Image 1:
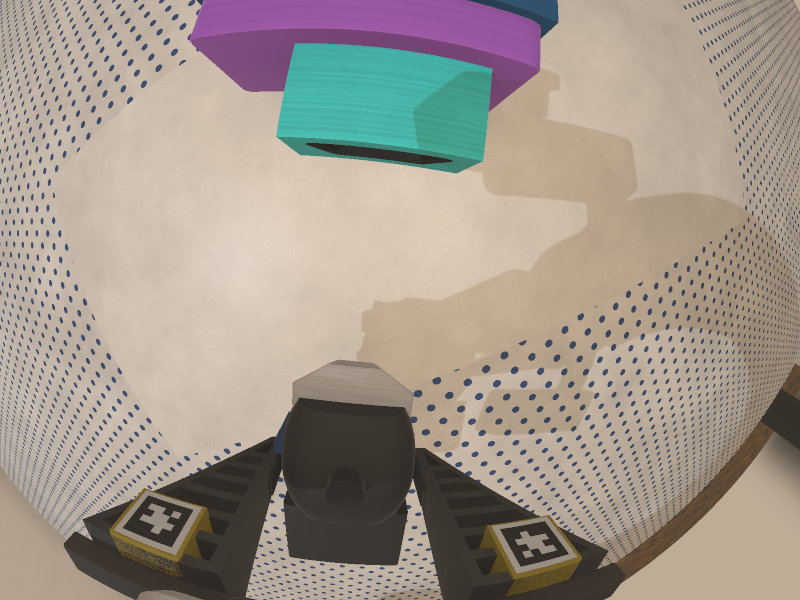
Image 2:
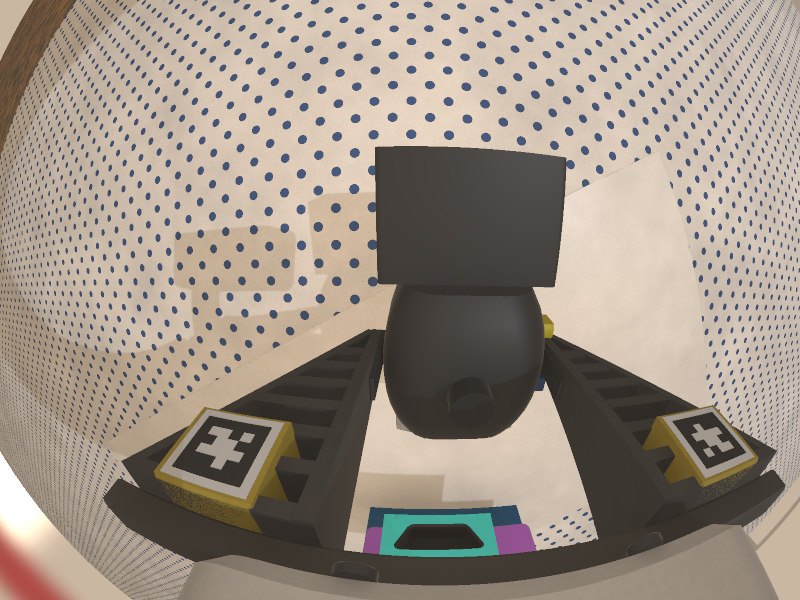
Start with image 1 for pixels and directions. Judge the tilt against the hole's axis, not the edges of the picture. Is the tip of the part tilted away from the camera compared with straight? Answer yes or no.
yes
